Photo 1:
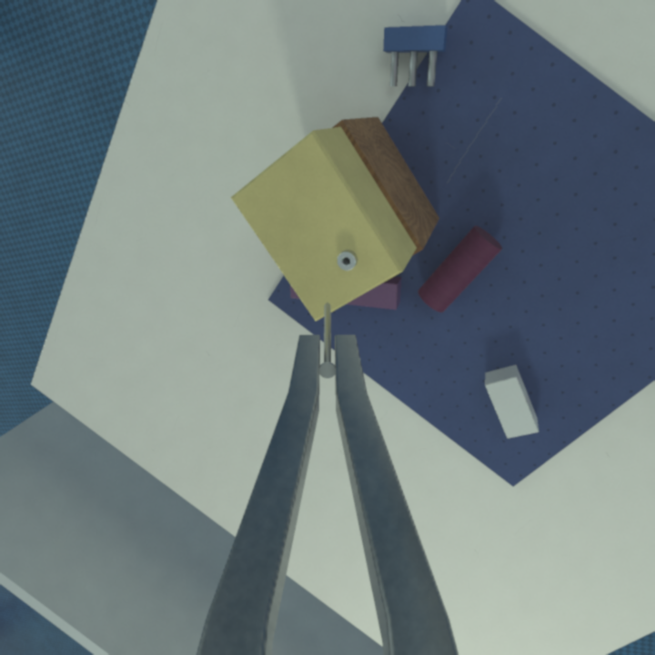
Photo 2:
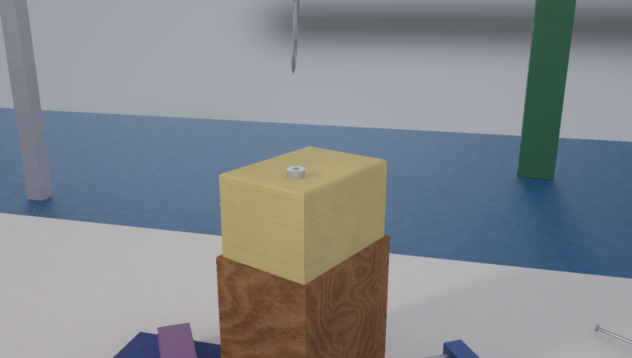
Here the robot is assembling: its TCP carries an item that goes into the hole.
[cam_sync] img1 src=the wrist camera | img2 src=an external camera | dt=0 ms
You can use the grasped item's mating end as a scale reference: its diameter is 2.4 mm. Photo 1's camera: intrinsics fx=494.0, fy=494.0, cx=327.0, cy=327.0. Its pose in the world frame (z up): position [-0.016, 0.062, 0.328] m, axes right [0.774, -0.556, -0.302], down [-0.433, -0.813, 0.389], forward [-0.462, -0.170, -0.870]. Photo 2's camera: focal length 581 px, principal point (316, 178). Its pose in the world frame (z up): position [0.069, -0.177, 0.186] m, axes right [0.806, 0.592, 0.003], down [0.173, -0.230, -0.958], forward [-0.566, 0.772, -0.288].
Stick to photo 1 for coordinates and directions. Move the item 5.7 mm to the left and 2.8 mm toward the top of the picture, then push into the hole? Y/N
No. Tilt the item's tail end 18 degrees to the left, pivoting on its tip. Then make that move, and slide it straight in.
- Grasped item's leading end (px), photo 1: (327, 302)
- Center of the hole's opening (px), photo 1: (345, 261)
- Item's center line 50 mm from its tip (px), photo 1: (327, 365)
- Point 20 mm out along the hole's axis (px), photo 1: (333, 273)
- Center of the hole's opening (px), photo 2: (296, 168)
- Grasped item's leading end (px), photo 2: (293, 73)
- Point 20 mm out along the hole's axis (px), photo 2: (295, 129)
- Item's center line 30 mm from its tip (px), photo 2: (296, 10)
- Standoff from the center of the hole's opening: 47.5 mm
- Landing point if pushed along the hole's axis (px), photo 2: (293, 171)
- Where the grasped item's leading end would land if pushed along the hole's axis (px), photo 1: (357, 268)
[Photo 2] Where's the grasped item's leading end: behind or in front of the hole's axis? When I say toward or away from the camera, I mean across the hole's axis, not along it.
In front
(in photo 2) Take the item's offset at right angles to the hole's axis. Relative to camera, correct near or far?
Far
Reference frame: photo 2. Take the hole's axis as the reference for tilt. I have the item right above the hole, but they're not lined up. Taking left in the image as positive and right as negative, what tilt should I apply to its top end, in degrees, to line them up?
3°
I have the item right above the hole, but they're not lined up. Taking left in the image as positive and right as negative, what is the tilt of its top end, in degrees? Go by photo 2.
-3°
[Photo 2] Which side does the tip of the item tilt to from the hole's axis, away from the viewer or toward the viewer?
Away
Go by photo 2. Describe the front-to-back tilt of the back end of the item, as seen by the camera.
Leaning toward the camera
